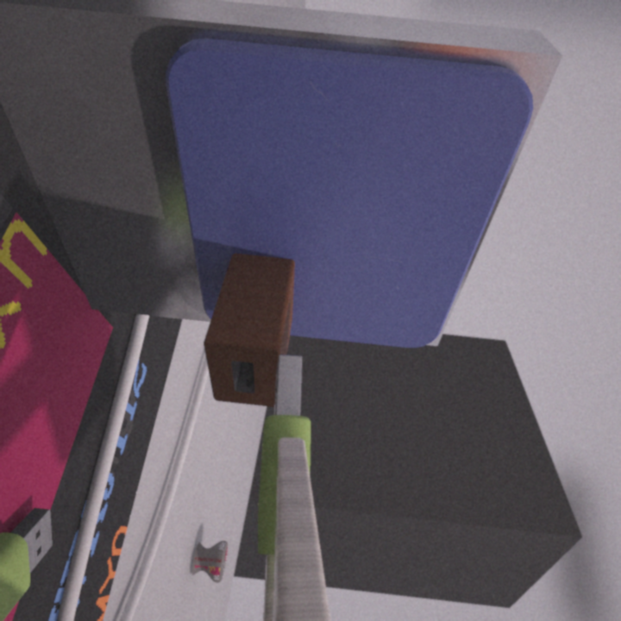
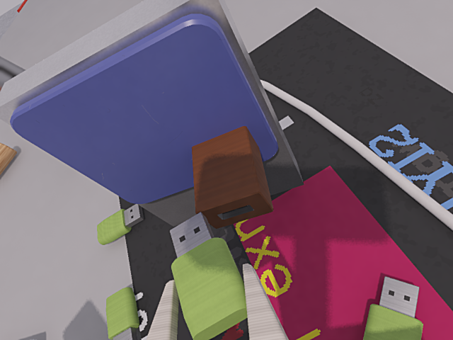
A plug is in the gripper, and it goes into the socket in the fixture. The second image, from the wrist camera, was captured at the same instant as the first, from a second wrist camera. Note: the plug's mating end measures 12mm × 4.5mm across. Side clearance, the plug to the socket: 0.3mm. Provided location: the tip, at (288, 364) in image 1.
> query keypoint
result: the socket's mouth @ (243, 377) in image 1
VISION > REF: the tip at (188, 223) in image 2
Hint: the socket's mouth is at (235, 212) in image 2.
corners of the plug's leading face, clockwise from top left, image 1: (278, 354), (302, 355), (296, 373), (276, 372)
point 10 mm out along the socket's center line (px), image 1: (234, 415)
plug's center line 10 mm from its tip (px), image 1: (286, 413)
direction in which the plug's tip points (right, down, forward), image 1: [0.02, -0.90, 0.43]
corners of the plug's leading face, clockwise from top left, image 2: (169, 230), (200, 211), (206, 217), (176, 236)
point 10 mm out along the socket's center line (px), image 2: (239, 239)
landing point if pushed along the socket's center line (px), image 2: (187, 211)
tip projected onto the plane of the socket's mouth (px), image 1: (291, 347)

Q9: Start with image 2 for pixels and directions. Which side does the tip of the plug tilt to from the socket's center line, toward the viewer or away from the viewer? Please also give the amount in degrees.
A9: away, 12°

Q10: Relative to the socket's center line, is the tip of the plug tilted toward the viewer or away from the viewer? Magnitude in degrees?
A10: away, 12°

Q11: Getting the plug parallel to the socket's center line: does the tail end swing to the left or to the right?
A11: left

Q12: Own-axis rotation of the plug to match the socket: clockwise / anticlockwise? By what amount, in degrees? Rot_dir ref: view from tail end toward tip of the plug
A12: anticlockwise, 4°

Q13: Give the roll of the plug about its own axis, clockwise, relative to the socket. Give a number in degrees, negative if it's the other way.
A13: 4

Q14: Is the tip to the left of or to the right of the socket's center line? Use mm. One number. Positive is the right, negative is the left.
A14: -16.5

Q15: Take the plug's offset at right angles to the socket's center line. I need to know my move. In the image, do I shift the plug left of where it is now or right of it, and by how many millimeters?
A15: Right of it, 16.5 mm

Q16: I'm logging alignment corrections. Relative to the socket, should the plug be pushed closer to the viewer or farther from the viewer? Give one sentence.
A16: It should be pushed farther from the viewer.

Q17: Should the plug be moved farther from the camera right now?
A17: Yes

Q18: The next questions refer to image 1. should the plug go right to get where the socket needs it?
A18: no

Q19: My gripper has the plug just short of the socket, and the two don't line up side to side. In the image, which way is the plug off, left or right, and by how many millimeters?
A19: Right, 9.0 mm
